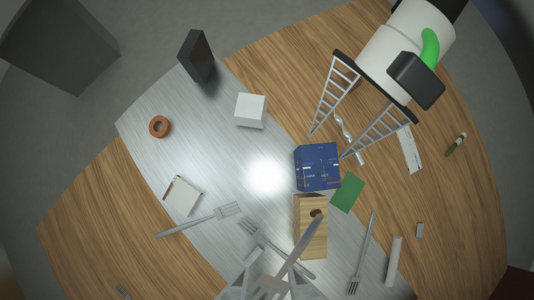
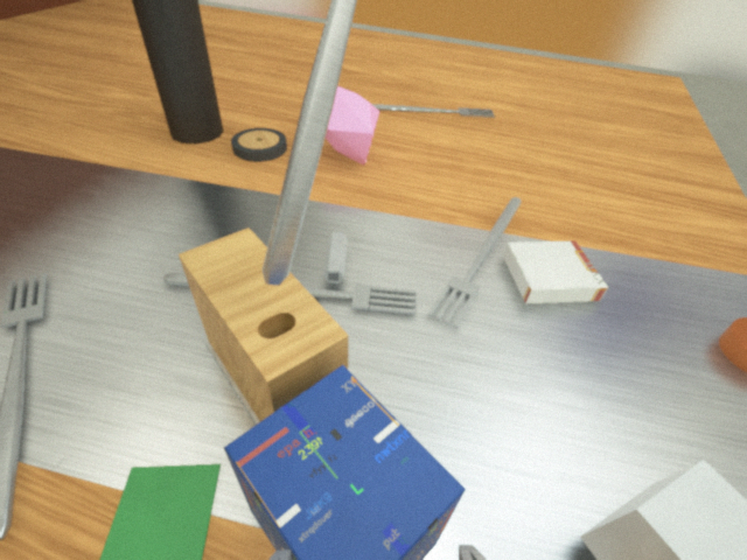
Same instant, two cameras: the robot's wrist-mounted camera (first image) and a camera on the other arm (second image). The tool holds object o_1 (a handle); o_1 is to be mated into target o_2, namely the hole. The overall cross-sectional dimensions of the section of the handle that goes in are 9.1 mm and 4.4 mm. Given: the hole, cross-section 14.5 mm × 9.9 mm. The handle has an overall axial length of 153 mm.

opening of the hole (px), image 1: (315, 213)
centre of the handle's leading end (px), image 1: (320, 215)
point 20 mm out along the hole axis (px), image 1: (320, 216)
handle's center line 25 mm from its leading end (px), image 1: (315, 224)
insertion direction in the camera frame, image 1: [-0.01, 0.13, 0.99]
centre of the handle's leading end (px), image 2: (272, 283)
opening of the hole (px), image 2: (276, 325)
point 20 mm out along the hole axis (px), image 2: (270, 286)
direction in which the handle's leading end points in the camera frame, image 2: [-0.30, 0.90, 0.31]
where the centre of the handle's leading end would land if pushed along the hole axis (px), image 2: (279, 328)
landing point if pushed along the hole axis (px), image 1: (315, 211)
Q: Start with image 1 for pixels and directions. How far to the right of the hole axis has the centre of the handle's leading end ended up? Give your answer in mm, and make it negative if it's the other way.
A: 0
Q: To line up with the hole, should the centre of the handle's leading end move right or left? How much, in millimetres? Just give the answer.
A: 0 mm
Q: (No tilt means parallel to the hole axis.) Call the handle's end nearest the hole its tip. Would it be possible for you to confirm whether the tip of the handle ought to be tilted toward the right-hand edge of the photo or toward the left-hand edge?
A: It ought to be tilted toward the left-hand edge.
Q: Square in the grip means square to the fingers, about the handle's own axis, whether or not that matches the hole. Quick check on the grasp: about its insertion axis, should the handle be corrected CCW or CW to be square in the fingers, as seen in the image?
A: CCW
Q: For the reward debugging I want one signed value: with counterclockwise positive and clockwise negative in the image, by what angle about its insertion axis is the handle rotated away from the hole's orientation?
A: -12°
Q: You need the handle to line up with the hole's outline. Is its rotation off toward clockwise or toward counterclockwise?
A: It's off toward clockwise.
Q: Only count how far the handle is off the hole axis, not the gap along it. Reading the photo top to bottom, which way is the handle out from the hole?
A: Toward the top
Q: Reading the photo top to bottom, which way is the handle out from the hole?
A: Toward the top
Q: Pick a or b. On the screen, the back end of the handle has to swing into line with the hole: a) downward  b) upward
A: b
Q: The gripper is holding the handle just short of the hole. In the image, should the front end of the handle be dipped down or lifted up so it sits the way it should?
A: down
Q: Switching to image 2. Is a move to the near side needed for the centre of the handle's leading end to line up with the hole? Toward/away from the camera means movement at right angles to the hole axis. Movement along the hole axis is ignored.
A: no
